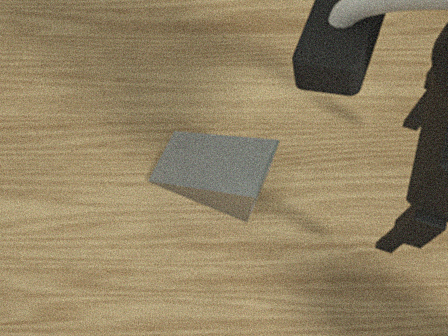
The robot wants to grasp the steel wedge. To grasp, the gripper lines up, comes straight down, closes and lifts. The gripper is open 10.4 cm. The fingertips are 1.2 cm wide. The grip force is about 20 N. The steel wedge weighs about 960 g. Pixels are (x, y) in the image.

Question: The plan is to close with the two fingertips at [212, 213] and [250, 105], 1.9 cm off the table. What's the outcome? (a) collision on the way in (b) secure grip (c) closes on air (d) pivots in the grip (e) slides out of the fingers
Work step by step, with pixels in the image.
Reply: Way in: clear.
The fingers overlap it by 2.0 cm from their tips.
Width at the pads: 5.1 cm
Once gripped, the pads press on it head-on.
Weight: about 960 g
Center of mass: [225, 173], 0.2 cm horizontally from the middle of where it's gripped
The pads can hold that.
Answer: b
